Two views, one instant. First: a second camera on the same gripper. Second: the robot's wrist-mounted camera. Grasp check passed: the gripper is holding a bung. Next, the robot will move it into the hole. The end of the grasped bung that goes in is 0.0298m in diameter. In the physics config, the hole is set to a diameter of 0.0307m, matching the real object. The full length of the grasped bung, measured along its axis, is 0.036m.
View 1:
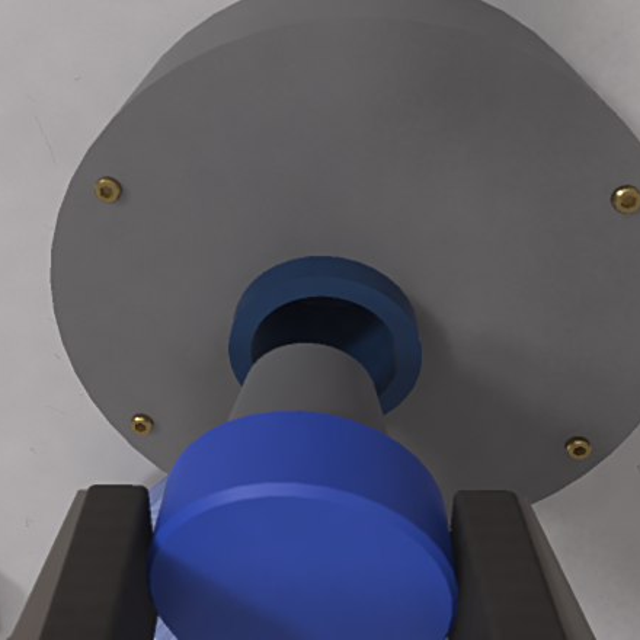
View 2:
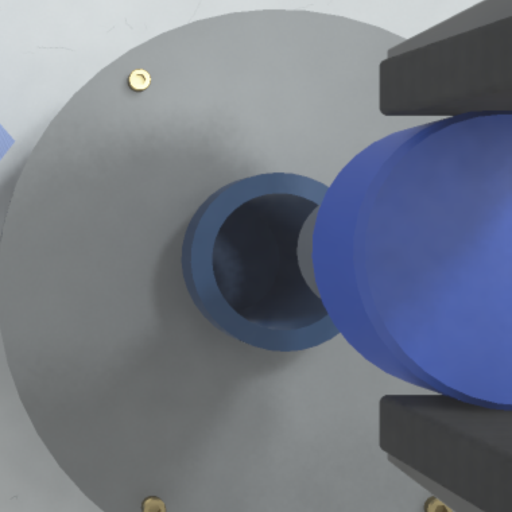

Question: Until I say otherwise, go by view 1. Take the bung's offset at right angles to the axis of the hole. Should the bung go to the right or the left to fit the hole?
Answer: It should go to the right.

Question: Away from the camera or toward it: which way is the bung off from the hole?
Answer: toward

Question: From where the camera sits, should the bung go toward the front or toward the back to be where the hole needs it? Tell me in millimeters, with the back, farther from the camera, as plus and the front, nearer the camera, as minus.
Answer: +6.9 mm
